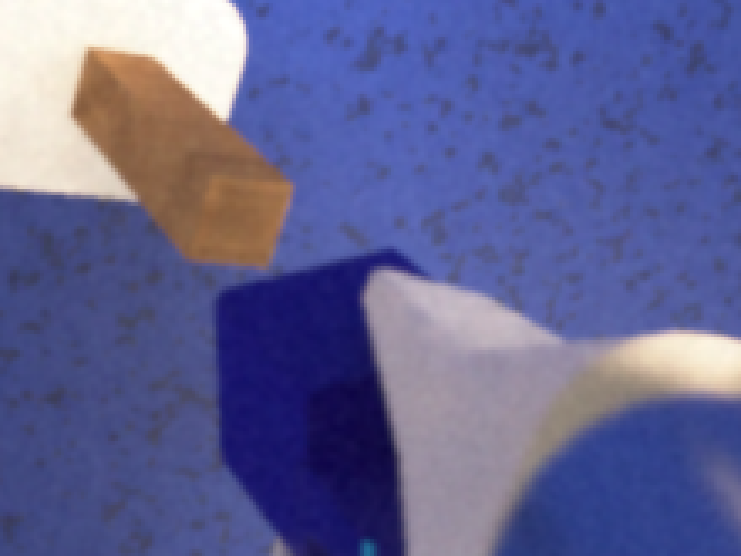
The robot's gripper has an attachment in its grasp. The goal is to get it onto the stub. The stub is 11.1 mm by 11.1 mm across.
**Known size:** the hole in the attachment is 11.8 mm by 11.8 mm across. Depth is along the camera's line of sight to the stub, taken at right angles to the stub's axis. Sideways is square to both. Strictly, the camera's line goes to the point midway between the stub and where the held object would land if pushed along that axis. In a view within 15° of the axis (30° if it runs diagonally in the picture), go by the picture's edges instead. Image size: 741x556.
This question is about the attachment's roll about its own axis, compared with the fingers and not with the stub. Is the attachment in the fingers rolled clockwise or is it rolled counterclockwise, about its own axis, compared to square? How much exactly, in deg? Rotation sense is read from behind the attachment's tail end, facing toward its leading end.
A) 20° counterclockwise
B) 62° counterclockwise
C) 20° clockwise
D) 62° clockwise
A

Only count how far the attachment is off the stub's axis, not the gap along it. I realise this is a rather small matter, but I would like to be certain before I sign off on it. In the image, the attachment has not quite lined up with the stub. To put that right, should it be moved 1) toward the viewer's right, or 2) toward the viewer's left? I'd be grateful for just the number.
1

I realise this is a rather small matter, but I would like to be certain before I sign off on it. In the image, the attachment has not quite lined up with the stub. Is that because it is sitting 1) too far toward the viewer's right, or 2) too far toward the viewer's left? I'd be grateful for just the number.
2

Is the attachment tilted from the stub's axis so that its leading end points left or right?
Left

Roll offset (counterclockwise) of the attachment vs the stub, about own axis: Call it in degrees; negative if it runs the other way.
+18
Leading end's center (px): (309, 356)
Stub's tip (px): (245, 227)
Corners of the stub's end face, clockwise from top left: (222, 190), (287, 197), (267, 263), (202, 257)
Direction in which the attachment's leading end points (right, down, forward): [-0.36, -0.36, 0.86]
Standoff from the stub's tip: 24 mm
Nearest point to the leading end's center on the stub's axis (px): (340, 329)
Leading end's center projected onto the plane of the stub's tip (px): (218, 250)
